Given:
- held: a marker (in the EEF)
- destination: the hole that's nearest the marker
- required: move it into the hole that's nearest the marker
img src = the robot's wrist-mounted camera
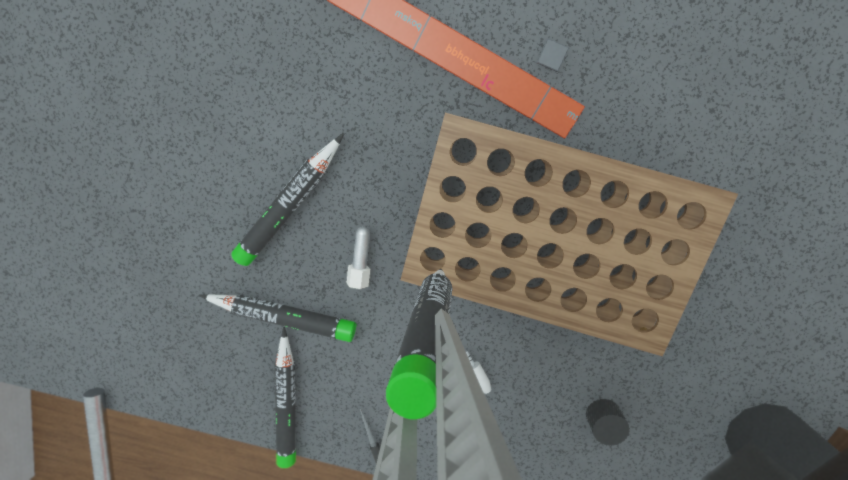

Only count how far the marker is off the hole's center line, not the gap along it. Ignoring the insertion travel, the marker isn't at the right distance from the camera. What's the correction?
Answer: Move it farther from the camera.
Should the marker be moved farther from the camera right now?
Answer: Yes
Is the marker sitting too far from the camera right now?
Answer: No
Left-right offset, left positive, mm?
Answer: -6.7 mm
